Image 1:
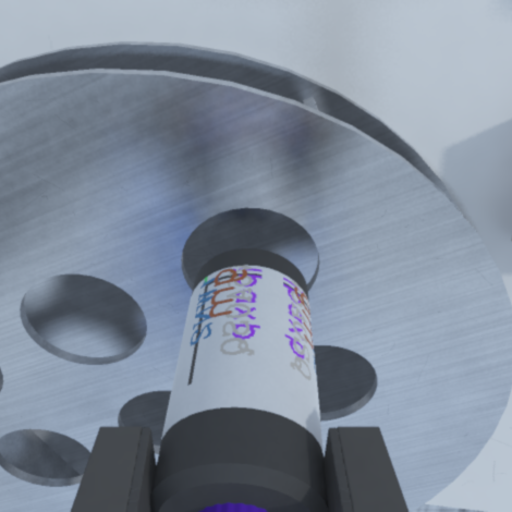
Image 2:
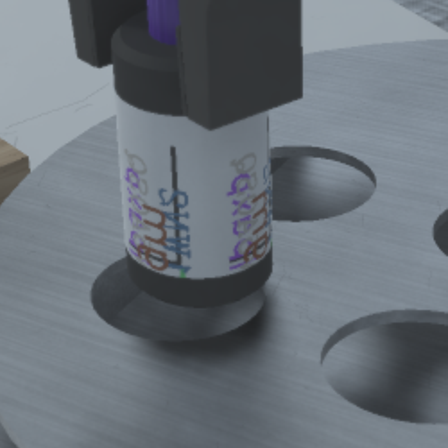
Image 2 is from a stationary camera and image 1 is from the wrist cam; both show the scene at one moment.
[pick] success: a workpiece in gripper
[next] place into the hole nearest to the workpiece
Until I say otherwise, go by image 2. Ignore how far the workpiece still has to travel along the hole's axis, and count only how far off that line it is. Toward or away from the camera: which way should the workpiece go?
Toward the camera
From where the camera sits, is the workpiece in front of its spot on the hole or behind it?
behind
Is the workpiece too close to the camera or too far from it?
Too far
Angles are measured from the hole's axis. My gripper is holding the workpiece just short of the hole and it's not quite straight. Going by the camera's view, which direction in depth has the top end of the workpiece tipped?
Toward the camera
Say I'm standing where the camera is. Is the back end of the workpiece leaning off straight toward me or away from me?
Toward
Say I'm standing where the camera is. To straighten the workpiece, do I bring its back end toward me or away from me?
Away
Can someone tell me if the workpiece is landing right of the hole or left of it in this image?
It's landing right of it.
